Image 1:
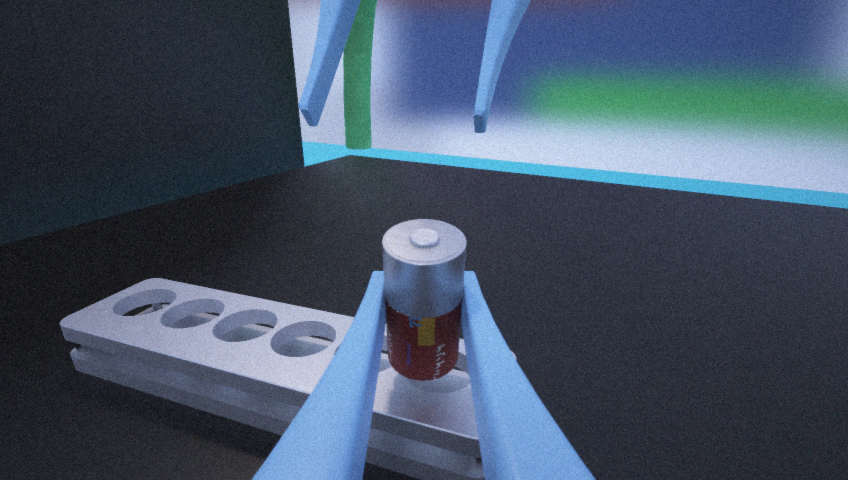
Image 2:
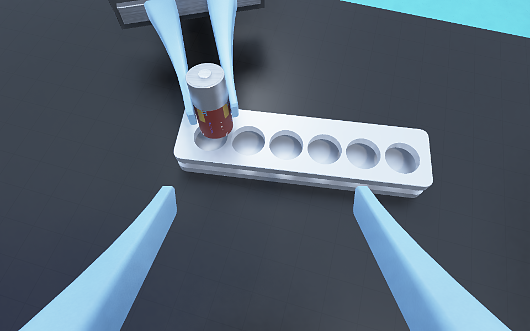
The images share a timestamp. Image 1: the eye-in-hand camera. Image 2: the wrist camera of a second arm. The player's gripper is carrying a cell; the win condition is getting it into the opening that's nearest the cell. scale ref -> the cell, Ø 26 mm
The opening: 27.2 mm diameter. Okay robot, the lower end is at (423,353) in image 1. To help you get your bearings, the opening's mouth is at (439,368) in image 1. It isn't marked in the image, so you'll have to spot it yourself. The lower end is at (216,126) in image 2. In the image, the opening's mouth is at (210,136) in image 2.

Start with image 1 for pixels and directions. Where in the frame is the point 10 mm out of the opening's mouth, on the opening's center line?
(440,346)

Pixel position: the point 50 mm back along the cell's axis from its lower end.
(424,239)

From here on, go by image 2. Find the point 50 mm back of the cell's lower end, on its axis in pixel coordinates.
(204,74)

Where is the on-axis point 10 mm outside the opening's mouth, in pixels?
(208,129)

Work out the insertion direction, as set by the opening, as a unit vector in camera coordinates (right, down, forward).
[-0.01, 0.43, 0.90]

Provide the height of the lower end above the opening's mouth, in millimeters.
8.6 mm

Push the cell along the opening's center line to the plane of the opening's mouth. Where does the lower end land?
(218,132)

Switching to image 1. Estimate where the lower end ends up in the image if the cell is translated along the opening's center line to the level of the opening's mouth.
(423,372)

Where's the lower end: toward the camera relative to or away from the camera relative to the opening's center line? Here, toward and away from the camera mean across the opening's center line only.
toward

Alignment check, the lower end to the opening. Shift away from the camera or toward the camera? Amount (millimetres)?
away, 2.3 mm

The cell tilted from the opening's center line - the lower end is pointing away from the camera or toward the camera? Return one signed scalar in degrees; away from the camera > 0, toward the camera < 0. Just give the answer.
11

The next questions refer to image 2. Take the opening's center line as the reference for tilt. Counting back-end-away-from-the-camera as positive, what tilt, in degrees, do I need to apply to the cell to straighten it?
-12 degrees
